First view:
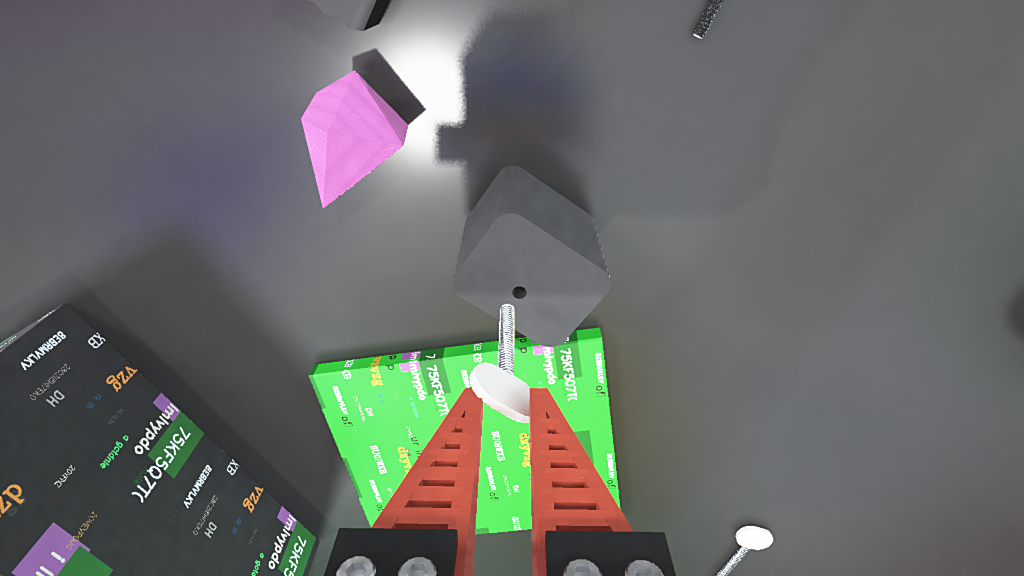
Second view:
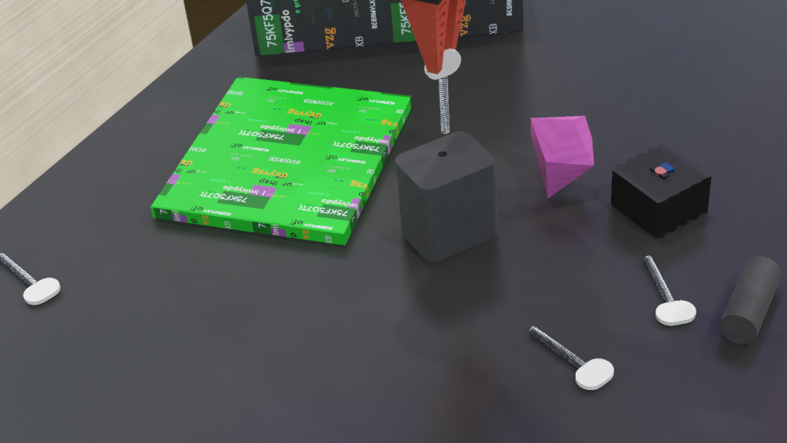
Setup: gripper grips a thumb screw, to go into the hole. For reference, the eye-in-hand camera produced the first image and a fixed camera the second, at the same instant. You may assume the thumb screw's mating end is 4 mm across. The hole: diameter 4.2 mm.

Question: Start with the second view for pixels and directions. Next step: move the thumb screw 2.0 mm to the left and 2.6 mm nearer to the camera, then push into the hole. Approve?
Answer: Yes. It's already straight, so go ahead.
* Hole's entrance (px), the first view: [519, 292]
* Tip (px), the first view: [507, 309]
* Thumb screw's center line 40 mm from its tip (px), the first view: [504, 402]
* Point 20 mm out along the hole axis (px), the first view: [519, 330]
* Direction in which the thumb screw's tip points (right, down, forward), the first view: [0.01, -0.48, 0.88]
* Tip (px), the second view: [445, 131]
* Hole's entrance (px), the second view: [442, 154]
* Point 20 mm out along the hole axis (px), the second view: [440, 118]
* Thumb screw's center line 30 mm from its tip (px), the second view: [443, 76]
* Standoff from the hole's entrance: 10.7 mm
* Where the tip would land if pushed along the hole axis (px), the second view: [446, 150]
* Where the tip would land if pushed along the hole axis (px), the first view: [508, 290]
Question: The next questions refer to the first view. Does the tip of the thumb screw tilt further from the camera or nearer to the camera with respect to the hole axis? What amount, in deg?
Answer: Further, 1°
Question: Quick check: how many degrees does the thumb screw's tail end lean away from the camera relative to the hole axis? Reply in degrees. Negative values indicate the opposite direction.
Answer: -1
